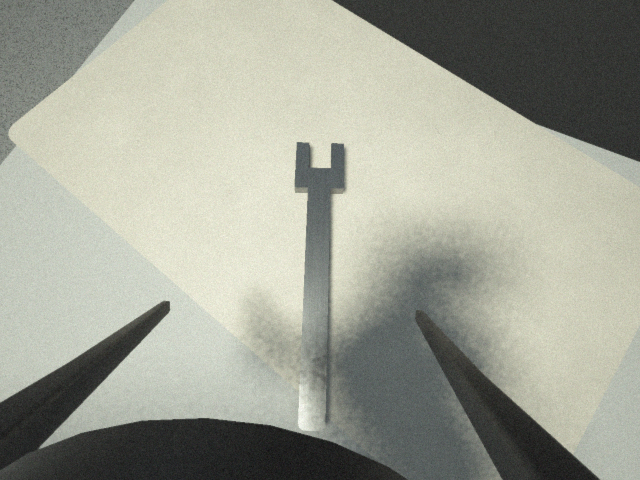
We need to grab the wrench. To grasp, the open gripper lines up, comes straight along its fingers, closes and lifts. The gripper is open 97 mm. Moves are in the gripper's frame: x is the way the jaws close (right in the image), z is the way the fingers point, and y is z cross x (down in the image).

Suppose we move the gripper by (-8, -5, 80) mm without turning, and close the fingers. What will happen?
The fingers miss it, and close on air.

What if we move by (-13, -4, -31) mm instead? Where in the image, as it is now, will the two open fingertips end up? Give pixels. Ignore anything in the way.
(86, 331) and (398, 342)

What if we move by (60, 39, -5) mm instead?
(318, 406) and (558, 415)

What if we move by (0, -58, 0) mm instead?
(161, 155) and (429, 165)

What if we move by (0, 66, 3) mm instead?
(180, 444) and (400, 452)
